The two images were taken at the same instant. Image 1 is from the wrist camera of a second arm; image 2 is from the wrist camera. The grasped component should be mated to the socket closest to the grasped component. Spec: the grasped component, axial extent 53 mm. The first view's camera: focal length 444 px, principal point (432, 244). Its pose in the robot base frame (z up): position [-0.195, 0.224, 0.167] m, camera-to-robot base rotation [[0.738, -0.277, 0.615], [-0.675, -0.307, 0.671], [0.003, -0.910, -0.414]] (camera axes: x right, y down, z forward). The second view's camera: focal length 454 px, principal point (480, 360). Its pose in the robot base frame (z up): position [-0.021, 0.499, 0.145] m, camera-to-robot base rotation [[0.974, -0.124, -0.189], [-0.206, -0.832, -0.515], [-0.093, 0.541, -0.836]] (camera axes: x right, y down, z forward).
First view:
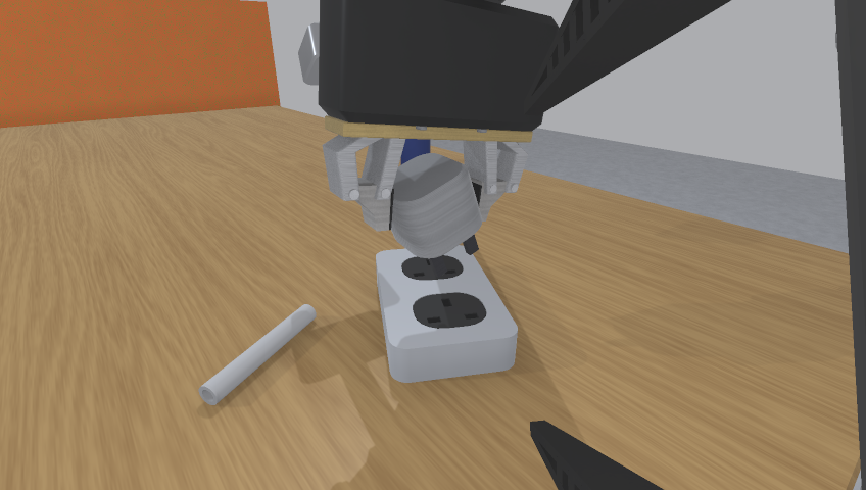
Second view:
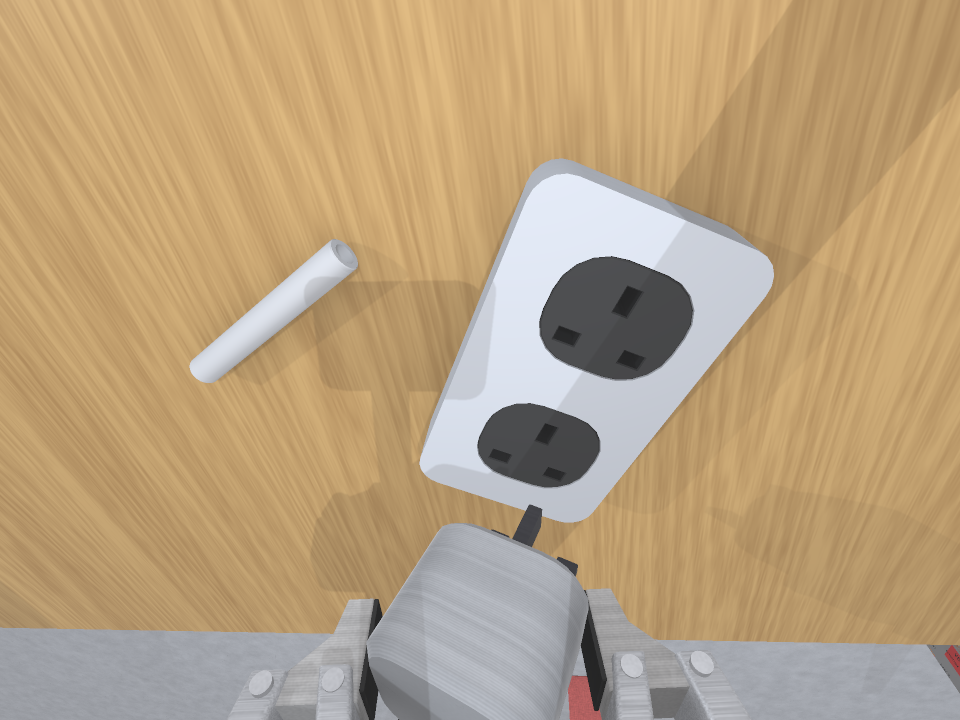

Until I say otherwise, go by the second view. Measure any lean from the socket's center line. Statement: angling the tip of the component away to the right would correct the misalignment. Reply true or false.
false

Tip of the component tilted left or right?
Right

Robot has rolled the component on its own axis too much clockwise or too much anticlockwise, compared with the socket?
anticlockwise

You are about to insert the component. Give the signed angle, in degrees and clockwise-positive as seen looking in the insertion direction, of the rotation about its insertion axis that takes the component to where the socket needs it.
+21.2°

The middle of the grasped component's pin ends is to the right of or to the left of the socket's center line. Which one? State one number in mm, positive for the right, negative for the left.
-1

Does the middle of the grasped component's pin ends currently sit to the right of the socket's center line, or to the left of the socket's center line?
left

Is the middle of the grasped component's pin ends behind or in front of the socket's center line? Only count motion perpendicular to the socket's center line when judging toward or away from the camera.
in front
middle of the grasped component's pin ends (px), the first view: (447, 255)
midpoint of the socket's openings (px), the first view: (449, 309)
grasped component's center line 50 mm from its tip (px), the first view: (420, 180)
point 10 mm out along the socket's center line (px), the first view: (449, 294)
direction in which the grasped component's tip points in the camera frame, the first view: [0.29, 0.76, 0.58]
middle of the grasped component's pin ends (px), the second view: (534, 530)
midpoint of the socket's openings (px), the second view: (537, 448)
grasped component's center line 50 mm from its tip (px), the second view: (452, 711)
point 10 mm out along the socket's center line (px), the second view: (538, 469)
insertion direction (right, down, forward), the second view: [0.09, -0.54, 0.84]
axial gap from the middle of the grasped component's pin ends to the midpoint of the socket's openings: 35 mm
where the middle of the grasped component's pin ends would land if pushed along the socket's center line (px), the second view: (533, 446)
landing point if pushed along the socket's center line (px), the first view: (446, 309)
